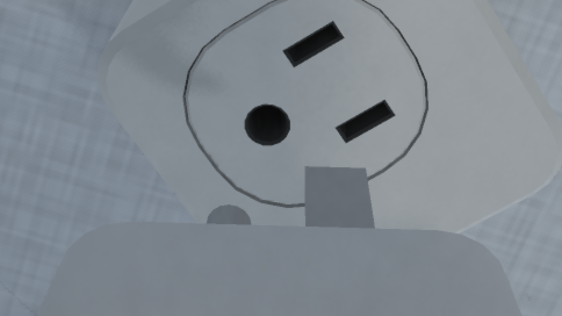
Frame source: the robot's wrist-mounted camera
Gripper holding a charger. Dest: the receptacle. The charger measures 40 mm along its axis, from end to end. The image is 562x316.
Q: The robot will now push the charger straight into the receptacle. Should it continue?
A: Not yet. Turn the charger 33.9 degrees anticlockwise, as seen from its rear end. Shift the charger 3 mm to the right and 4 mm nearer to the camera. Then push it straight in.

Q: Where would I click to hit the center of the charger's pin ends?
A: [284, 223]

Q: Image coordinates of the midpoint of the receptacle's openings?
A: [305, 103]

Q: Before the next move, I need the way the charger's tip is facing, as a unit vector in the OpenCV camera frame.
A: [0.01, -0.29, 0.96]

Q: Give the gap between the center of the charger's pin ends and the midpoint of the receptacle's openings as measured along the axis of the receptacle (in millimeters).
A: 21 mm

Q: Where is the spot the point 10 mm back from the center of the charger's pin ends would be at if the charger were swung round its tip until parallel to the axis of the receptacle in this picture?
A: [283, 283]

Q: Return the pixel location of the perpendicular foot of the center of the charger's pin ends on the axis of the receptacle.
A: [308, 188]
